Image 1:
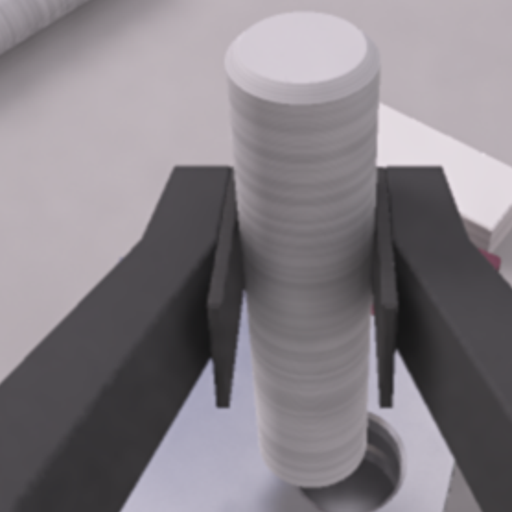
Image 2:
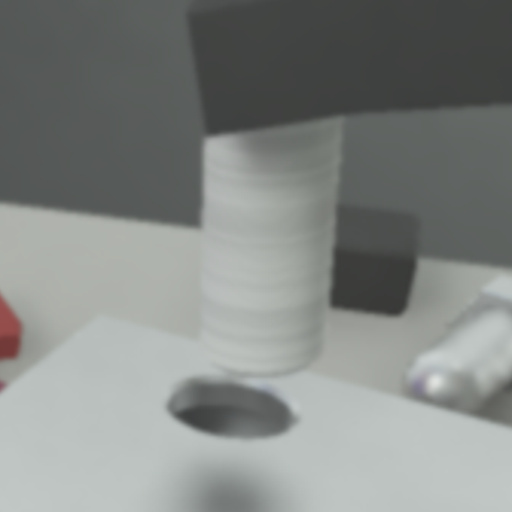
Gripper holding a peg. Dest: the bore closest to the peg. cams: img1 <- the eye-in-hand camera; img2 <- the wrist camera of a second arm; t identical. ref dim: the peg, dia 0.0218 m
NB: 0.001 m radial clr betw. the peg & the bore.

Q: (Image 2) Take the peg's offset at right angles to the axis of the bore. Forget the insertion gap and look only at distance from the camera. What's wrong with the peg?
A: Too close to the camera.
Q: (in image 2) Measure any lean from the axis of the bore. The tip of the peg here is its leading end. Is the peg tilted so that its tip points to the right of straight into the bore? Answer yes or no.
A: yes
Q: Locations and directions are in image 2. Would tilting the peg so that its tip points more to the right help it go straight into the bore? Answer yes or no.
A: no
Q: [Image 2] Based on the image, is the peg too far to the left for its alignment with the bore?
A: No
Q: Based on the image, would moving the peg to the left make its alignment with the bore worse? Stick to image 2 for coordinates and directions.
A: No
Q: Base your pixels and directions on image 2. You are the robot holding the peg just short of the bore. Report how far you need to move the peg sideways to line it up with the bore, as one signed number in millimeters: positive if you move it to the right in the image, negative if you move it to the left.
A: -3.8 mm
